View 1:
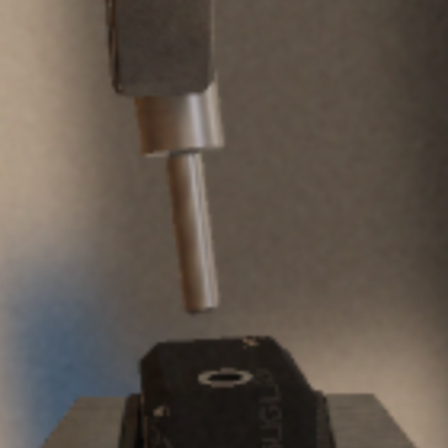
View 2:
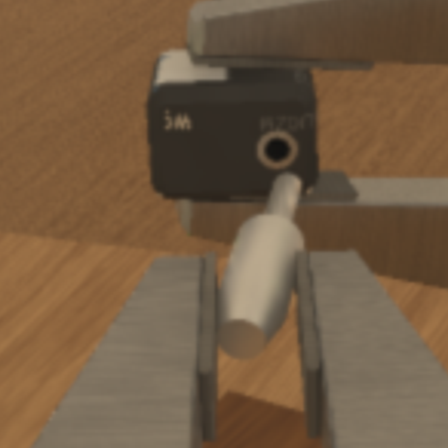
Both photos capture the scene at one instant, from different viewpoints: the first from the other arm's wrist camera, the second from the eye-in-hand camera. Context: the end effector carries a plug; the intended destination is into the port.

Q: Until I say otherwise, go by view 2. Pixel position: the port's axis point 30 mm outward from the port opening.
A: (284, 232)
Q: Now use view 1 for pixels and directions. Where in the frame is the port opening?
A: (224, 378)
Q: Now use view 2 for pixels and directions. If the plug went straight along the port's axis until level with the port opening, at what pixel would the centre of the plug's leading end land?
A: (286, 163)
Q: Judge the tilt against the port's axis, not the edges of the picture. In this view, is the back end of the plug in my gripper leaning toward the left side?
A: Yes
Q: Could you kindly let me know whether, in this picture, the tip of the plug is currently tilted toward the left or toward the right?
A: The tip is tilted toward the right.
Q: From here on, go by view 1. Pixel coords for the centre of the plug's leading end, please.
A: (202, 312)
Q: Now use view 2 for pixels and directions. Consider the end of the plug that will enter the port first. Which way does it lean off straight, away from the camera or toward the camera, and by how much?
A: Toward the camera, 3°
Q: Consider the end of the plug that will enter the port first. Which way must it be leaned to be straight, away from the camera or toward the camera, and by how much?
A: Away from the camera, 3°
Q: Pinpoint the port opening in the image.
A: (277, 149)
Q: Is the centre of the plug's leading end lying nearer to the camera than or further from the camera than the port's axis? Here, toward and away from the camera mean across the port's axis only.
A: further
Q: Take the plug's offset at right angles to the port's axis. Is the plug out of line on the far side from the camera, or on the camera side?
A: On the far side from the camera, 2.4 mm.
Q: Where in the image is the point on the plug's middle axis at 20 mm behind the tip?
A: (268, 251)
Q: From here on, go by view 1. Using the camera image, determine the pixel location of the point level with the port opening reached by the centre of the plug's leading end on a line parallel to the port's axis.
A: (205, 382)
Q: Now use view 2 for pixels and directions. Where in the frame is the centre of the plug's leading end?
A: (288, 183)
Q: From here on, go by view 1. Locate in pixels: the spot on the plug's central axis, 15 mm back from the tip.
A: (186, 178)
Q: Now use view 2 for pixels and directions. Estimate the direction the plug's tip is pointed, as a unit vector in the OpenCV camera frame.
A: [0.16, -0.37, 0.92]
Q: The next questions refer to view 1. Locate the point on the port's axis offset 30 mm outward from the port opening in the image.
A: (216, 112)
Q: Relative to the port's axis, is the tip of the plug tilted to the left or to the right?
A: right
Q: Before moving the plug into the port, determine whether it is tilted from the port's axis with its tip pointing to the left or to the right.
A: right
